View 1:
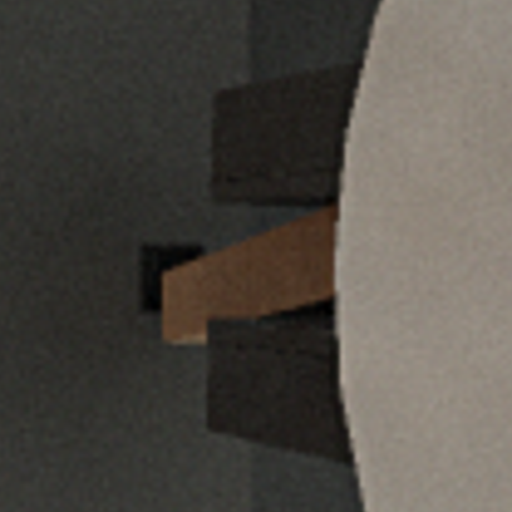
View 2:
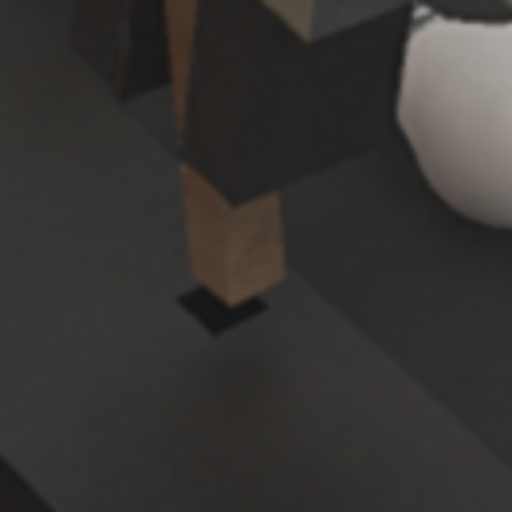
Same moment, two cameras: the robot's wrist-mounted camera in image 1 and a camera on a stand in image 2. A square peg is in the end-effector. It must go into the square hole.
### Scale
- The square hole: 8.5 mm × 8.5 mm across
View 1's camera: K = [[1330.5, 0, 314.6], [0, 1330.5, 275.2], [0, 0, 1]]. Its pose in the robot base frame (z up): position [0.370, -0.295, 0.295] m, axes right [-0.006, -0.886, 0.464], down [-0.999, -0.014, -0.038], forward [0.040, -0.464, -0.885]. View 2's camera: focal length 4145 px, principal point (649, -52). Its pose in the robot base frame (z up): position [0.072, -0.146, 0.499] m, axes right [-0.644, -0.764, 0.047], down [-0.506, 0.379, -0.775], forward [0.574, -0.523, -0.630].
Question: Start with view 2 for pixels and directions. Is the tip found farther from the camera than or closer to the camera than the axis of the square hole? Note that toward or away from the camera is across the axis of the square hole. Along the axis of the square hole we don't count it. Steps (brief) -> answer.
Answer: View 2: tip at (238, 276), square hole at (222, 303)
View 1: tip at (194, 308), square hole at (172, 278)
Let g be the gap along the axis, d the offset away from view 2's camera, and s the offset to the right in view 2
s ≈ 2.0 mm
In view 2 it looks 3.2 mm out along the axis: 0.72 g + 0.7 d = 3.2
In view 1 it looks 3.8 mm across the axis (down is positive): -0.76 d + 0.65 s = 3.8
Solving: g = 7.6 mm, d = -3.3 mm
Final answer: closer

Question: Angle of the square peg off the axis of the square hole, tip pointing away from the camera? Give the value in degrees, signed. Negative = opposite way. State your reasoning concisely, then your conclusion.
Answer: If it were straight, the square peg would be seen about 46° from end-on
It's seen about 52° from end-on
Its back end leans 52 - 46 = 6° farther from the camera, so its tip points closer to the camera
Final answer: -6

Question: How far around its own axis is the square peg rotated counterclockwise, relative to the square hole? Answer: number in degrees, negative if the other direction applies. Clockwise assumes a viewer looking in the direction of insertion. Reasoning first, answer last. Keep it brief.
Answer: Across its tip, its midline runs from (211, 290) to (265, 262)
Matched to the square hole, that would run from (211, 290) to (265, 262)
So it's rolled about 0°
Final answer: 0

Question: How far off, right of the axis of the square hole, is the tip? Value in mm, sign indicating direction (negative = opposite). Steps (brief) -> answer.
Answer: Tip at (238, 276), square hole at (222, 303)
Gap along the axis ≈ 7.7 mm
Pushed straight in, it lands at (239, 321)
Its miss has a component of 16.8 px right
Scale that way ≈ 8.2 px/mm
Offset = 16.8 / 8.2 = 2.0 mm
Final answer: +2.0

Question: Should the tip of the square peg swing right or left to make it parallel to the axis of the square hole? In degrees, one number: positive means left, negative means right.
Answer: +3
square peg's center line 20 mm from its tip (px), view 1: (268, 285)
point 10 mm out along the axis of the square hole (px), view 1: (203, 275)
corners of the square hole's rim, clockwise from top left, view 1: (139, 243), (203, 244), (203, 312), (139, 312)
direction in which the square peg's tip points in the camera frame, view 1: [-0.47, 0.15, 0.87]
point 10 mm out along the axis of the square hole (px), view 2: (221, 244)
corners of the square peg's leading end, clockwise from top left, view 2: (192, 274), (246, 247), (285, 278), (230, 305)
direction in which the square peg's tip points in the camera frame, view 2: [0.02, 0.83, 0.56]
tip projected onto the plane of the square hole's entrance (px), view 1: (170, 309)

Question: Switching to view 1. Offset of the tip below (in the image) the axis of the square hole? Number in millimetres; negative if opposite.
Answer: +3.9
